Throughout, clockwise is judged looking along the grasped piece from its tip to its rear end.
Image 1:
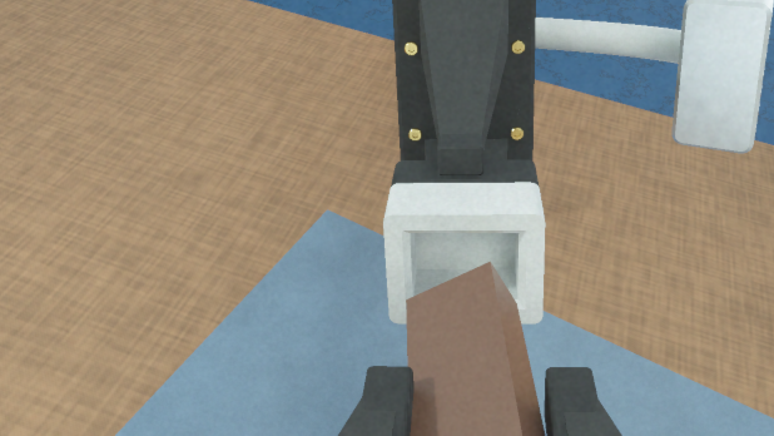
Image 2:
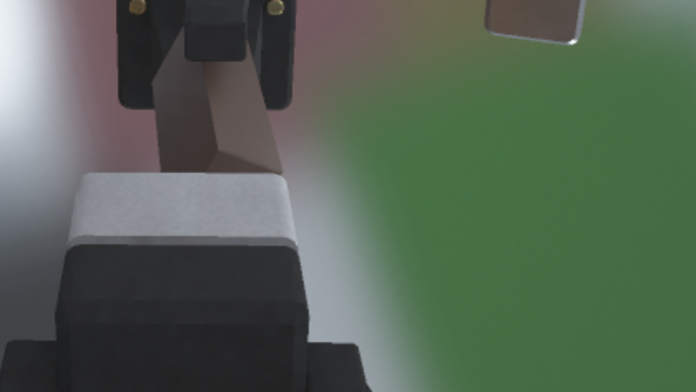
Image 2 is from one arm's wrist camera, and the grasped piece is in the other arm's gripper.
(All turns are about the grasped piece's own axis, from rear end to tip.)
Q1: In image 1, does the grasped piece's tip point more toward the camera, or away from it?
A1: away

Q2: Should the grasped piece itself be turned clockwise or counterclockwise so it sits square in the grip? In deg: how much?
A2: counterclockwise, 26°

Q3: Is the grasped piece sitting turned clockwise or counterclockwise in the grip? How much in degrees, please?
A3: clockwise, 26°

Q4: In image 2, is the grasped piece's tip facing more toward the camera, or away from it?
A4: toward
